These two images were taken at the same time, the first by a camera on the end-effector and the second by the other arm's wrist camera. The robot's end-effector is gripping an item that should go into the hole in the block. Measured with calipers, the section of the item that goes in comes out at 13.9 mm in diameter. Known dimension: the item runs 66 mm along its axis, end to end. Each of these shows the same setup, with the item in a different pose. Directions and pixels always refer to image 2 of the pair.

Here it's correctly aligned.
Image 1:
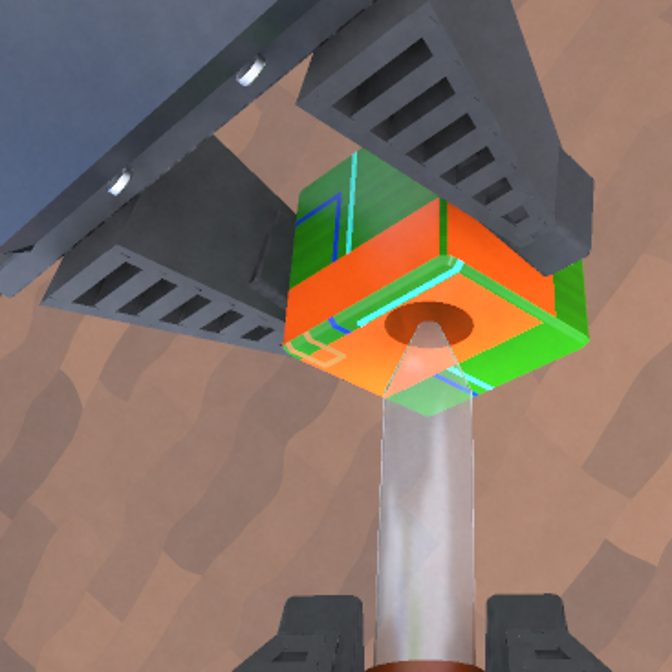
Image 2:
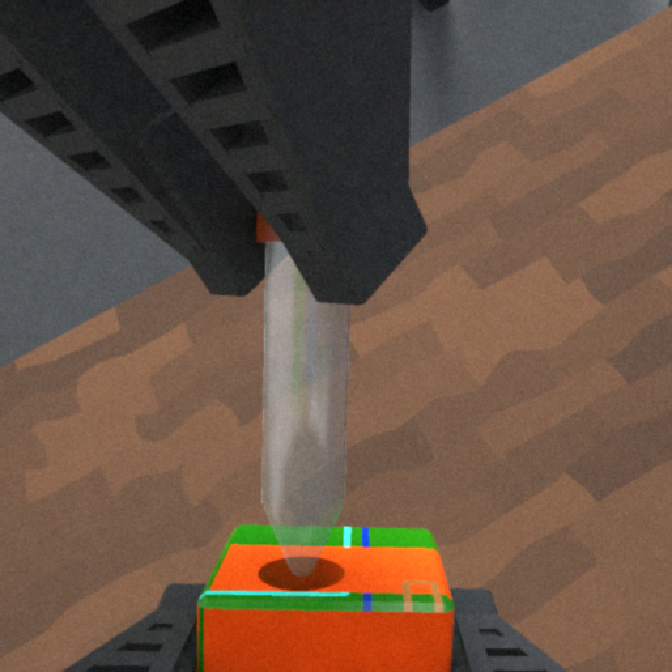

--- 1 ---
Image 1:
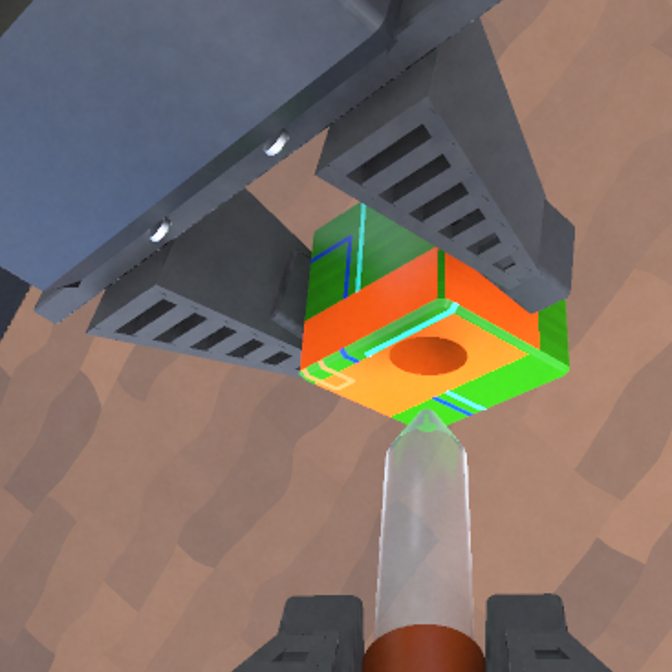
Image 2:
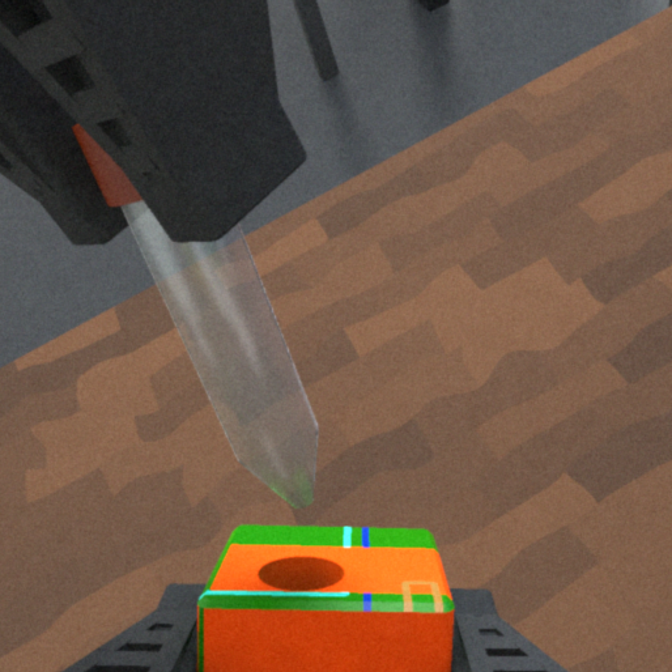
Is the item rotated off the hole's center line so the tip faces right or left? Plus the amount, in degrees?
20° right
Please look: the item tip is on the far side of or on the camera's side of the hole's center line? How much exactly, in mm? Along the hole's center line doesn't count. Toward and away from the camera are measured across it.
0.0 mm
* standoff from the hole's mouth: 12.5 mm
